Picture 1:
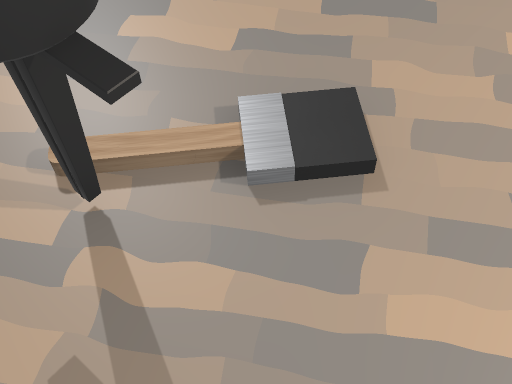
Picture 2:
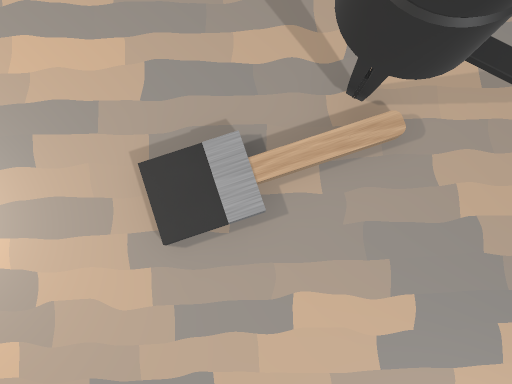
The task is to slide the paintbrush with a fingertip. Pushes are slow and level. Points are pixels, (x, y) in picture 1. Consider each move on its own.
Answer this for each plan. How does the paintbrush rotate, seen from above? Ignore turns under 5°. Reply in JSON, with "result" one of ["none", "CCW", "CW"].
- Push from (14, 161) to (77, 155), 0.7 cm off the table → {"result": "none"}
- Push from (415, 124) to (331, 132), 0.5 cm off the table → {"result": "none"}
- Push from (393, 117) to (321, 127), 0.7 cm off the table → {"result": "none"}
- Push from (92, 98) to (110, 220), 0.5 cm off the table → {"result": "CCW"}
